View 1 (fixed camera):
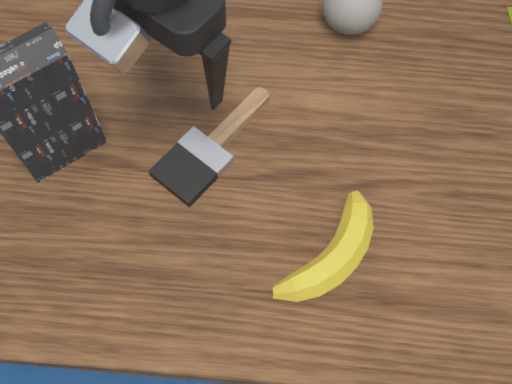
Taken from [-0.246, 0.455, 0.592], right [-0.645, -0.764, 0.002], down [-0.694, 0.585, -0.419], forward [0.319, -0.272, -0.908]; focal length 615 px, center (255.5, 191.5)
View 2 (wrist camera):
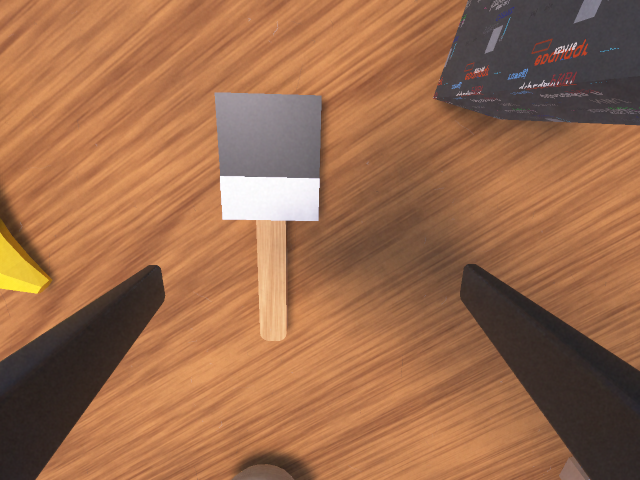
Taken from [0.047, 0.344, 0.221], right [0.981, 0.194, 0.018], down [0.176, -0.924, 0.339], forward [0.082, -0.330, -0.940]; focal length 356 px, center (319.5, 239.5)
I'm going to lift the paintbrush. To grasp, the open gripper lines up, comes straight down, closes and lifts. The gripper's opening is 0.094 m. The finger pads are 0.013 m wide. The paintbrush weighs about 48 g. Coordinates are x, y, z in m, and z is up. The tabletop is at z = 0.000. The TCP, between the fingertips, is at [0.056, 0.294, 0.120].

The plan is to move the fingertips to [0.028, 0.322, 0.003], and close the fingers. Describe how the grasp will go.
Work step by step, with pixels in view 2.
Open fingertips: [194, 143] and [354, 143]
Their height above the table: 0.003 m
Way in: clear.
The fingers overlap it by 0.009 m from their tips.
Width at the pads: 0.057 m
Once gripped, the pads press on it head-on.
Weight: about 48 g
Center of mass: [271, 203], 0.035 m horizontally from the middle of where it's gripped
The pads can hold that.
Answer: It's held firmly, and lifts cleanly.
